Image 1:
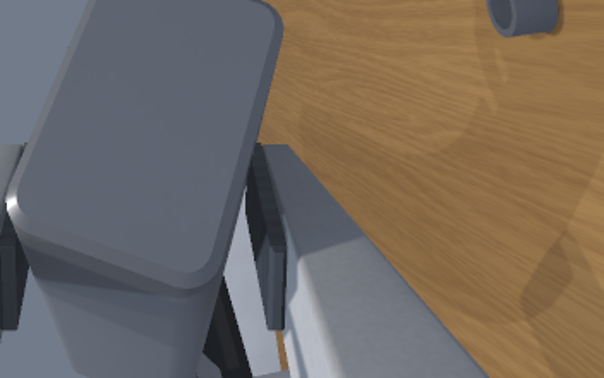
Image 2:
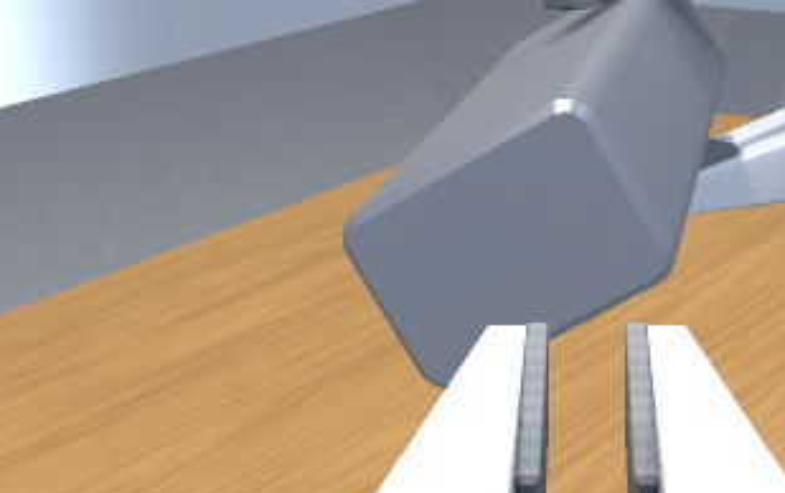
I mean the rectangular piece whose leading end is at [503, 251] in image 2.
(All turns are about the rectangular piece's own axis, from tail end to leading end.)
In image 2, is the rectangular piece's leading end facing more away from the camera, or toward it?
toward

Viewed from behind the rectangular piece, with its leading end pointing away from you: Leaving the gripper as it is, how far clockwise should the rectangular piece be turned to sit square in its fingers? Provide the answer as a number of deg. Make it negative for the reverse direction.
-18.9
